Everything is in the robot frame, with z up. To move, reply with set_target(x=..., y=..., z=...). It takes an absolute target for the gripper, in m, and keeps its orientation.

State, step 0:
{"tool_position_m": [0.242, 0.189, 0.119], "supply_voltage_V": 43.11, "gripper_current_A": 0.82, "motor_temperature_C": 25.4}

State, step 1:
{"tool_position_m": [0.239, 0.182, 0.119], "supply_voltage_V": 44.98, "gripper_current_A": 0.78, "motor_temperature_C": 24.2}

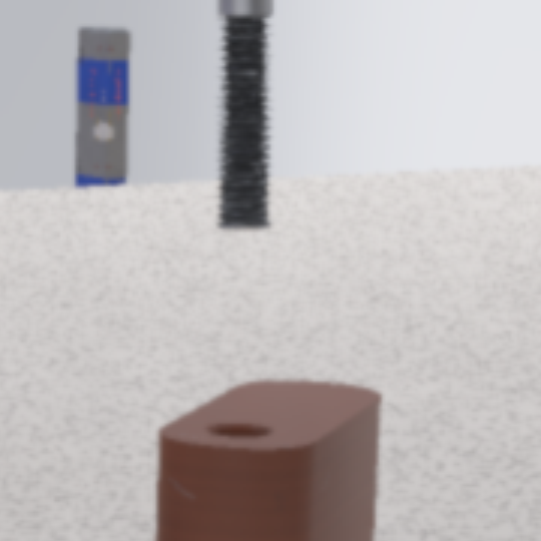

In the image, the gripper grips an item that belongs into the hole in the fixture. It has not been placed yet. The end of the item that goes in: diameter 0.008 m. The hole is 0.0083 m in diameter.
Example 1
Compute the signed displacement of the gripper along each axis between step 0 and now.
[-0.003, -0.007, 0.000]

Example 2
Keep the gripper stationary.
set_target(x=0.239, y=0.182, z=0.119)
